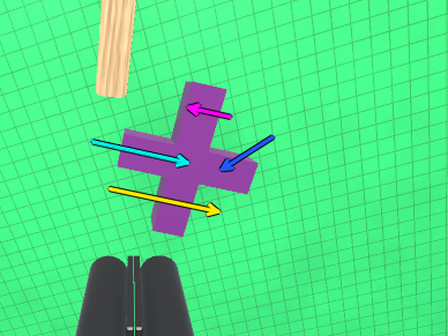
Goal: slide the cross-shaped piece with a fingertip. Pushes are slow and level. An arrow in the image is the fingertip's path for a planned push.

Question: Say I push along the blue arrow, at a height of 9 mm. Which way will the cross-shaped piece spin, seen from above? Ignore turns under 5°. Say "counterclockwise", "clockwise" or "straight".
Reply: clockwise

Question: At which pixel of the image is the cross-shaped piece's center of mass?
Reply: (184, 160)

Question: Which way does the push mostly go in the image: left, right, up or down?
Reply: left
